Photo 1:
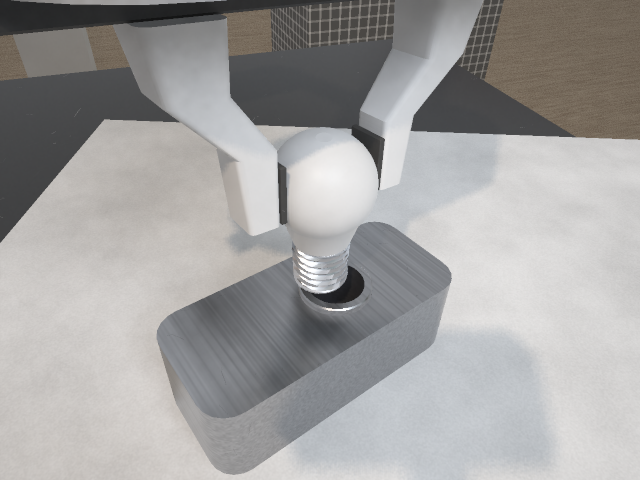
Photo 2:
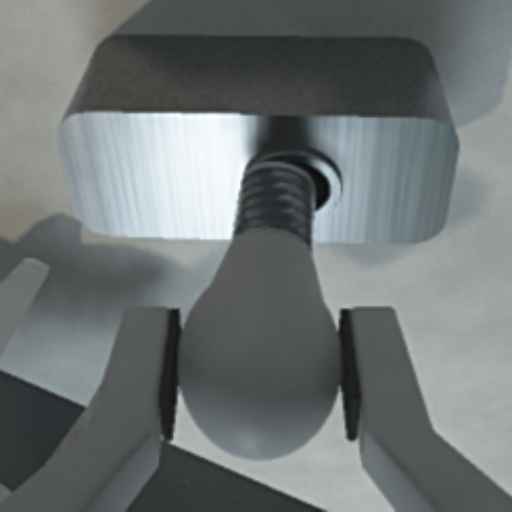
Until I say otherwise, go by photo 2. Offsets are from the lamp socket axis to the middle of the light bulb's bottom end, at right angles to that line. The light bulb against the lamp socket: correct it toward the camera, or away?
away
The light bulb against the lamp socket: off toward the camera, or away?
toward the camera
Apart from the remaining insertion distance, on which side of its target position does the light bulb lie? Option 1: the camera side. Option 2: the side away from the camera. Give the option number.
1
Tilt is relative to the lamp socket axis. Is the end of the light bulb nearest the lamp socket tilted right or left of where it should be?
right
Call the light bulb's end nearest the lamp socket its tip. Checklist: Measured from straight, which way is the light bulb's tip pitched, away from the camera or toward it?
The tip is pitched 5° toward the camera.
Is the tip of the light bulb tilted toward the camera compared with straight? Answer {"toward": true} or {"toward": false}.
{"toward": true}
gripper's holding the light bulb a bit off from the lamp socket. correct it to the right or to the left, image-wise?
to the right
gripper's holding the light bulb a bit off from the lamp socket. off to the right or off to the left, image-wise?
to the left
